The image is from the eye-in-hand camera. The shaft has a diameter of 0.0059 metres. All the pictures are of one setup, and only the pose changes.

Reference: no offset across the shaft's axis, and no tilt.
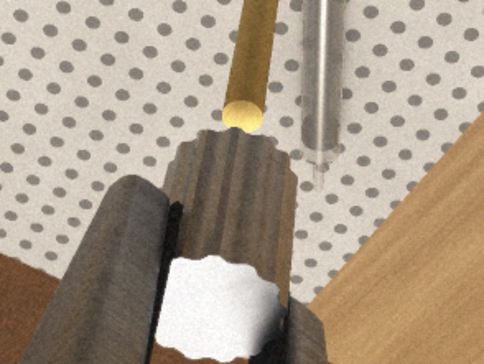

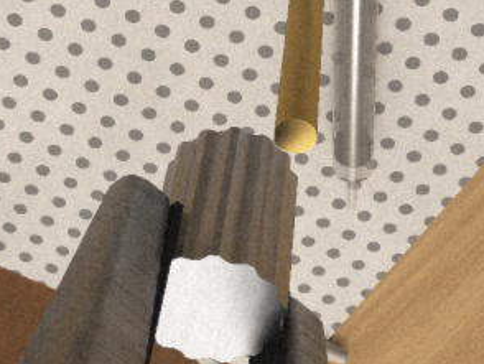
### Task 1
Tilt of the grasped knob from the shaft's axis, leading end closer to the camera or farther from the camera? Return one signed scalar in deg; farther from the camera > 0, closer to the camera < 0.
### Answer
-0.7
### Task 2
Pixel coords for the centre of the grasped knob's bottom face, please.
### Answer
x=232, y=178
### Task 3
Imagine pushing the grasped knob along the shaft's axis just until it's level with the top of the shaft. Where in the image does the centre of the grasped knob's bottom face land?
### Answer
x=237, y=146
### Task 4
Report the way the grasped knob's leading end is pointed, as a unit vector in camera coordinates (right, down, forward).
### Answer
[0.05, -0.51, 0.86]

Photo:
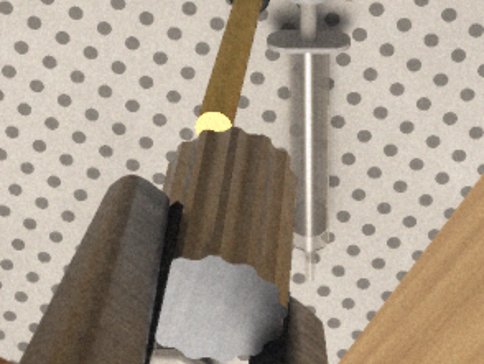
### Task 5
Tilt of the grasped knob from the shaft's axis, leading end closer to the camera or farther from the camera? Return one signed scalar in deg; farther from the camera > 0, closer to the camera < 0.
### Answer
-9.0
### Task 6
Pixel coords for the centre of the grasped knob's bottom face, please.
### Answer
x=232, y=178
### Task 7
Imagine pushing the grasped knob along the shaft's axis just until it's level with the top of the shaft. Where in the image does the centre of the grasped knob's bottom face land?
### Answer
x=252, y=86
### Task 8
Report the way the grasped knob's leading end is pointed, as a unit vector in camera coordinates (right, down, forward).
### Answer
[0.05, -0.51, 0.86]
